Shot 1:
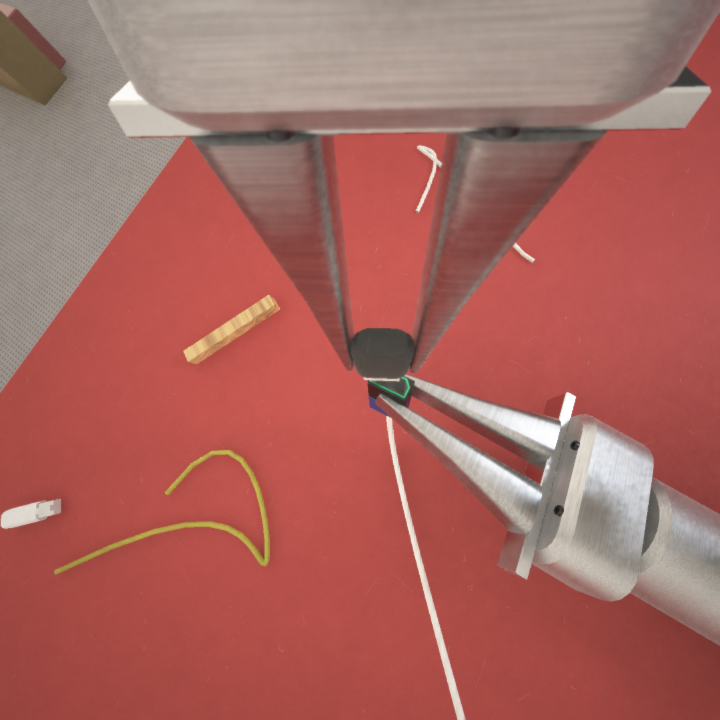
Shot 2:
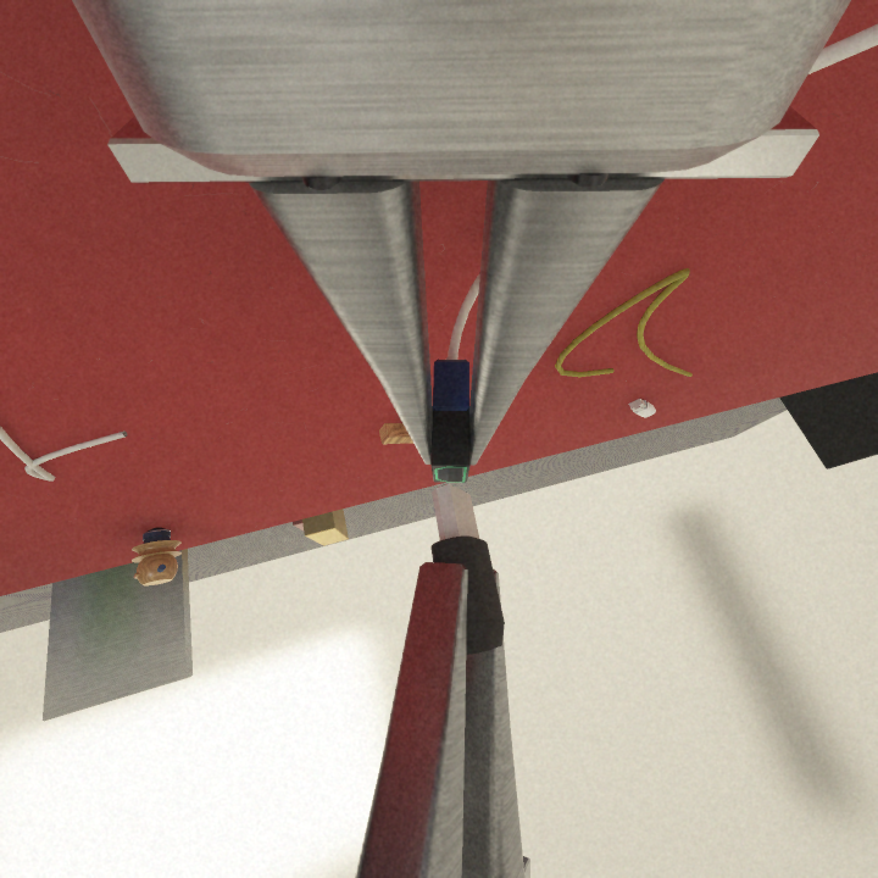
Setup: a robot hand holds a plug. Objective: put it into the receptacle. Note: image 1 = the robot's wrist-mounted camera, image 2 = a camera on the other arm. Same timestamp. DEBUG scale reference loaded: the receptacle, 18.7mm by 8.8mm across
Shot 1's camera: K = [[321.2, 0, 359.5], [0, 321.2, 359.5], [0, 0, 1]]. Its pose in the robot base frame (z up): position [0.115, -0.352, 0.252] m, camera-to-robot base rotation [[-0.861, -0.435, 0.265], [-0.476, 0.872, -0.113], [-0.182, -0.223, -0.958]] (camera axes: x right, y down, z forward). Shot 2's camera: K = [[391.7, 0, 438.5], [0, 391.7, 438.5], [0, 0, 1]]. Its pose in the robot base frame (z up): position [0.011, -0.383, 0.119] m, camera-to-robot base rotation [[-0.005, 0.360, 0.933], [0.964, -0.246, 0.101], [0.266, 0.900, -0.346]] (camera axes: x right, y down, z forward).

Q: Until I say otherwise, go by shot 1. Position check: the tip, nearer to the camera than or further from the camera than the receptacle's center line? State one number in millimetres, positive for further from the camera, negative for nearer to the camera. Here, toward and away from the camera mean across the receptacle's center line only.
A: +2.4

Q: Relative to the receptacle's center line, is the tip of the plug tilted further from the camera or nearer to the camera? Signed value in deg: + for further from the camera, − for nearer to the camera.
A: +12.1

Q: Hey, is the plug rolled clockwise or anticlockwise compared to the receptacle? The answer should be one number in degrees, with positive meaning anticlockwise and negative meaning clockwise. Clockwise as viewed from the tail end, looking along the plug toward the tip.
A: +25.4

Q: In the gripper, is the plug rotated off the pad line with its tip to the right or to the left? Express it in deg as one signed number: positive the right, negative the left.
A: +0.2

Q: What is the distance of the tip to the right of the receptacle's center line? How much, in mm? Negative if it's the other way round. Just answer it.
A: -5.0
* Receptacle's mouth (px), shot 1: (391,381)
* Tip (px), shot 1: (381,373)
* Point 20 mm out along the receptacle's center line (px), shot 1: (392,364)
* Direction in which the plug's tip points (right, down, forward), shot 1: [0.06, 0.27, 0.96]
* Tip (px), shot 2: (450,492)
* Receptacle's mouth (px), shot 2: (450,474)
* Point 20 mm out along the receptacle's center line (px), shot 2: (449,534)
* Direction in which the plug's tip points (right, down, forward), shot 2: [-0.17, -0.89, 0.43]
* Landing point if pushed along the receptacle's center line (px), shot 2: (450,478)
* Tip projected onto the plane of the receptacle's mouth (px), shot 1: (381,377)
